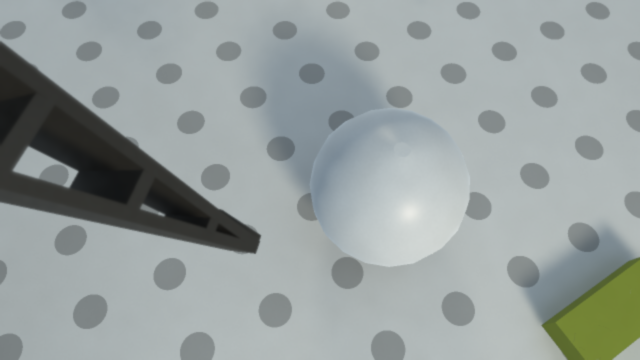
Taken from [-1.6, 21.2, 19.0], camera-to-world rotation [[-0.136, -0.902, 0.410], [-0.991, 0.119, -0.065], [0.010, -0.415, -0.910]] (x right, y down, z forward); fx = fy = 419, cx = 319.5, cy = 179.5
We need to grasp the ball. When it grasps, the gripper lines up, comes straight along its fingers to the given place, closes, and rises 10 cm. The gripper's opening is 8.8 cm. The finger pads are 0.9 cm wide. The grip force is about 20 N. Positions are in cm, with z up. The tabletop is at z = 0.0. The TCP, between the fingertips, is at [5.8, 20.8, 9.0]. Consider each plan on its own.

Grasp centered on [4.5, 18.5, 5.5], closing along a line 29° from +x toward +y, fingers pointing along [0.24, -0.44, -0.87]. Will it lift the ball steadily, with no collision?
No.

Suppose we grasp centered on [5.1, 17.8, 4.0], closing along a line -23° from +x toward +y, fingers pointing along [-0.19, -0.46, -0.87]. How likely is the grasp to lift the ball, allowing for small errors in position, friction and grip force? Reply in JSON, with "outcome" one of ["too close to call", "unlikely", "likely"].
{"outcome": "likely"}

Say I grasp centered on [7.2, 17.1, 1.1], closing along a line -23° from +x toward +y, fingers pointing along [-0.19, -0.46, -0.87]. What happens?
A finger hits the ball on the way in.

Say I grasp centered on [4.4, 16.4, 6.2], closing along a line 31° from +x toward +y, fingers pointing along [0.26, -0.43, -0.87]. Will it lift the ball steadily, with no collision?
No.

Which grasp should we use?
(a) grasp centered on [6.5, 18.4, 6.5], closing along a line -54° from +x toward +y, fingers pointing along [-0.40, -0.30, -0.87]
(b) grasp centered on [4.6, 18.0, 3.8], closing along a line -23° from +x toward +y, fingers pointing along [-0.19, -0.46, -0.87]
(b)
